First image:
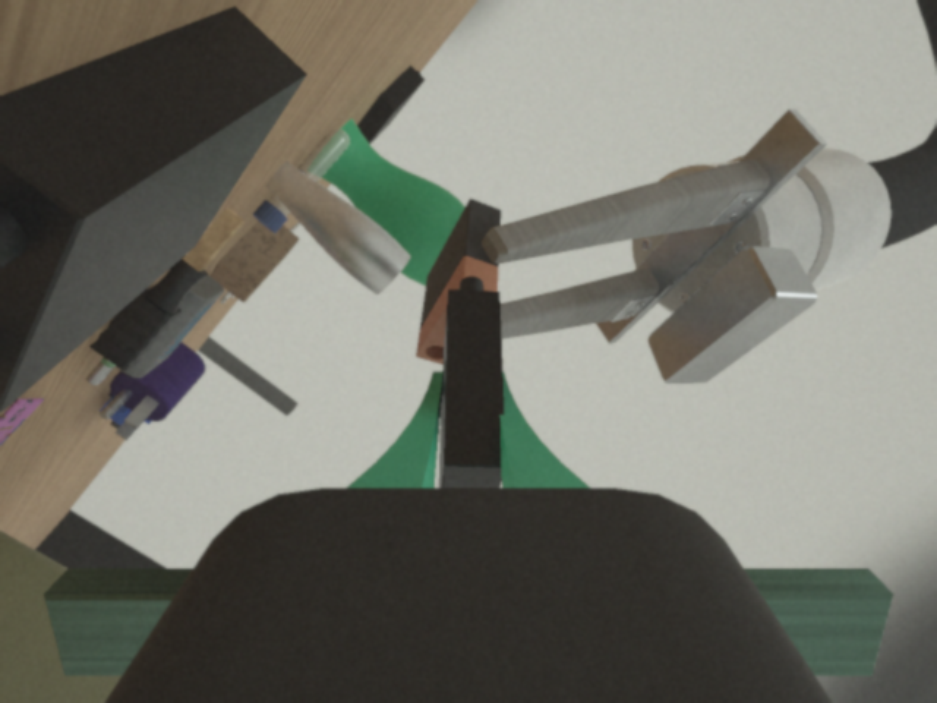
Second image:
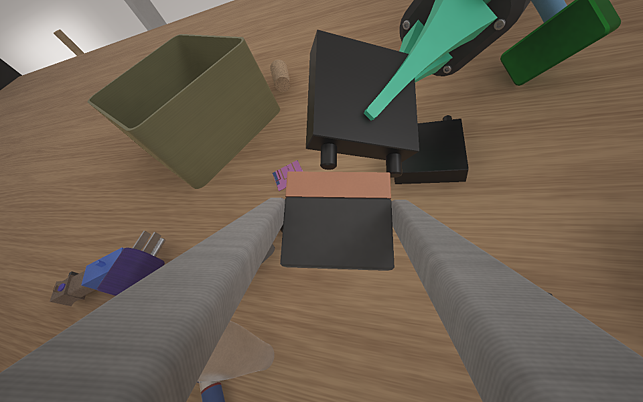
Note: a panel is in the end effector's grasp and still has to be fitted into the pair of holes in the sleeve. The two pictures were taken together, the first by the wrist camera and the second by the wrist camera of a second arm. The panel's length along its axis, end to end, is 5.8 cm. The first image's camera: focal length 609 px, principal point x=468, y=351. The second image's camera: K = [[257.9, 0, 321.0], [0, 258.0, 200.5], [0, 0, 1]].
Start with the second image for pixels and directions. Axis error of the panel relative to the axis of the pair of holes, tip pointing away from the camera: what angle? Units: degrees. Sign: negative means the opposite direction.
4.0
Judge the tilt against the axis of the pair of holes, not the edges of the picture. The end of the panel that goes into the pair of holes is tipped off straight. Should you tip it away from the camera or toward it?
toward
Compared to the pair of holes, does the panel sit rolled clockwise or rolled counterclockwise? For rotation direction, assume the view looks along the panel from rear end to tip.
counterclockwise
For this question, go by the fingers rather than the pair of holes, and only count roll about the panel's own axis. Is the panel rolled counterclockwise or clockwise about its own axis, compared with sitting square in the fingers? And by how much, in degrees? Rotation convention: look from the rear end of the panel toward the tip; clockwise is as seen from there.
clockwise, 4.1°
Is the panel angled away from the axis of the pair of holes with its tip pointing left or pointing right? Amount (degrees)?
0.0°
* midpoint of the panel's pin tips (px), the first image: x=467, y=315
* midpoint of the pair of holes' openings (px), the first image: x=453, y=327
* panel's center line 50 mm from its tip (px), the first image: x=467, y=476
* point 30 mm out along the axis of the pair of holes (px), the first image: x=445, y=411
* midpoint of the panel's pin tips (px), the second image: x=362, y=171
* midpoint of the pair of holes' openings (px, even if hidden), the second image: x=337, y=177
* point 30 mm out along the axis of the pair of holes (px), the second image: x=339, y=115
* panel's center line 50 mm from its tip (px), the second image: x=361, y=67
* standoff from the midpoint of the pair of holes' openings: 2.4 mm
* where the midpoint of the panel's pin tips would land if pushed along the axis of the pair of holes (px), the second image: x=362, y=177
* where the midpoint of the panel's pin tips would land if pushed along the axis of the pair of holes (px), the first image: x=468, y=309
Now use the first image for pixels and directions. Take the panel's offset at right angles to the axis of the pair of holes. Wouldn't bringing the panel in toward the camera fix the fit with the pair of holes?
No
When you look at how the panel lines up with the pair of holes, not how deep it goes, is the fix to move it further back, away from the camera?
Yes
